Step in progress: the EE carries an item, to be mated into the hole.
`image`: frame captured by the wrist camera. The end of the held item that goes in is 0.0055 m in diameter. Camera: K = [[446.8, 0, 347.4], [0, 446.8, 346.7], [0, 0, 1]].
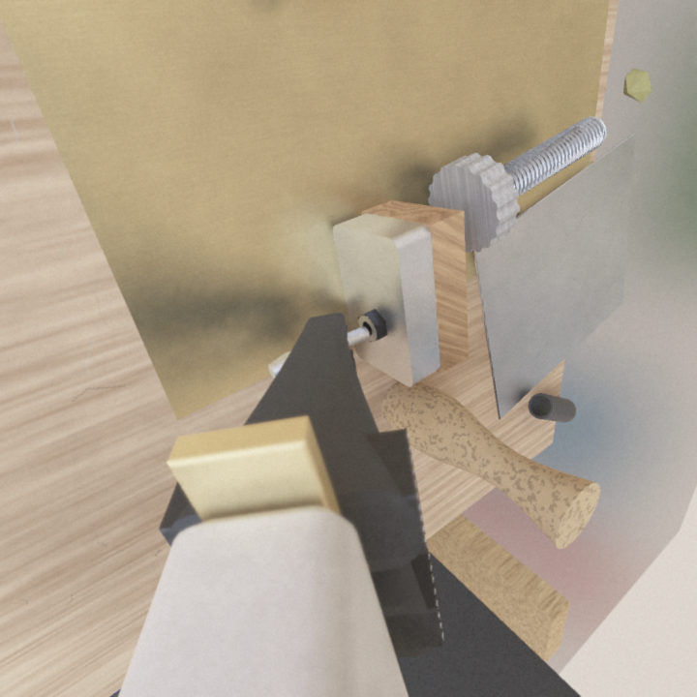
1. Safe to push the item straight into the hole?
Not yet. Tilt the item's tail end 5° toward the bottom of the picture and 4° toward the viewer, pivoting on its tip. Shift the item 1.2 mm toward the top of the picture and 0.8 mm toward the viewer. Then push it straight in.
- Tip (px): (367, 332)
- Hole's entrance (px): (367, 328)
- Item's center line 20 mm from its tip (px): (323, 350)
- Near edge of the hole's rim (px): (370, 326)
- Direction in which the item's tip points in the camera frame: [0.85, -0.36, 0.37]
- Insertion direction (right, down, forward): [0.80, -0.42, 0.43]
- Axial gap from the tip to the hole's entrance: 0.4 mm
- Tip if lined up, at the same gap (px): (366, 328)
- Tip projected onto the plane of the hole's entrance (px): (368, 331)
